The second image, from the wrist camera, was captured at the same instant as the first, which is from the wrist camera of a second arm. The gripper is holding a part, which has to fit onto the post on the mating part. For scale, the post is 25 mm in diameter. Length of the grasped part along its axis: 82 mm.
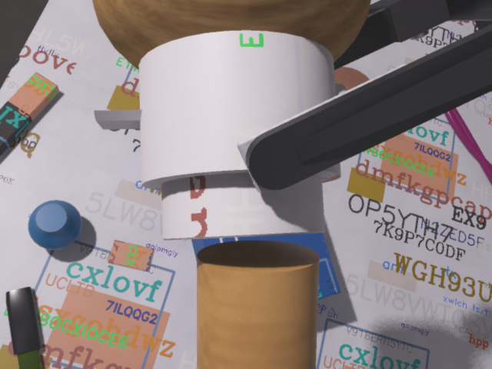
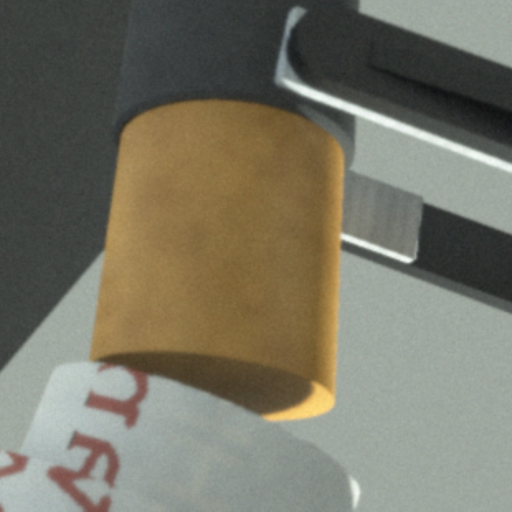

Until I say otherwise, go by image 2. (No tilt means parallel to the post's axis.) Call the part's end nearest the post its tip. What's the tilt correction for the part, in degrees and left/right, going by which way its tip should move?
13.3° left
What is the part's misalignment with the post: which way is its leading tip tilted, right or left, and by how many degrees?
Right, 13.3 degrees
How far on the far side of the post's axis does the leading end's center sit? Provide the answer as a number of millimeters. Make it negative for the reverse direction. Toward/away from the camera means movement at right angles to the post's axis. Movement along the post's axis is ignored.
3
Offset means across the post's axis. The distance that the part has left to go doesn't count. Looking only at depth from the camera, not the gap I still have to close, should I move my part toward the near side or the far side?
Toward the near side.
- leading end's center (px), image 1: (244, 236)
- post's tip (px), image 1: (258, 254)
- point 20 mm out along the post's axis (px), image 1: (259, 157)
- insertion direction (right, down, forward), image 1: [-0.02, 0.99, 0.12]
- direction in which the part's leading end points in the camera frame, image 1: [0.05, 0.99, -0.10]
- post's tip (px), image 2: (208, 388)
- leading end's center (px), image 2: (200, 431)
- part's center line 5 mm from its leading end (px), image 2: (184, 478)
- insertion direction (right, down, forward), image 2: [0.17, -0.88, 0.45]
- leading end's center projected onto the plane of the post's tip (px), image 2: (203, 394)
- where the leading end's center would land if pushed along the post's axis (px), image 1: (244, 254)
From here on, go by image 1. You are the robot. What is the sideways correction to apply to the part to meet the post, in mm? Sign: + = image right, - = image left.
+3 mm
